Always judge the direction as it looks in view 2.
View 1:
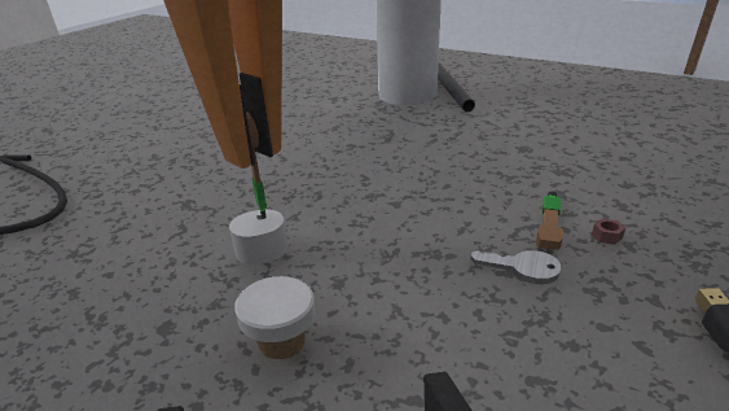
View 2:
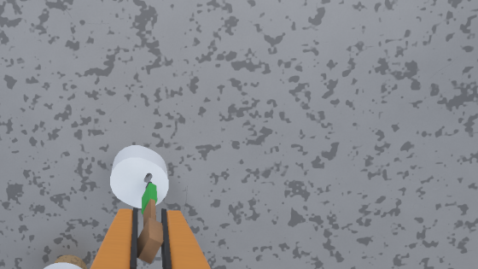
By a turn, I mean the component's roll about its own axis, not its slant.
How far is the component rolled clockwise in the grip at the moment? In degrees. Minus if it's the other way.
24.6
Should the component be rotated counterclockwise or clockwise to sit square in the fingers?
Counterclockwise
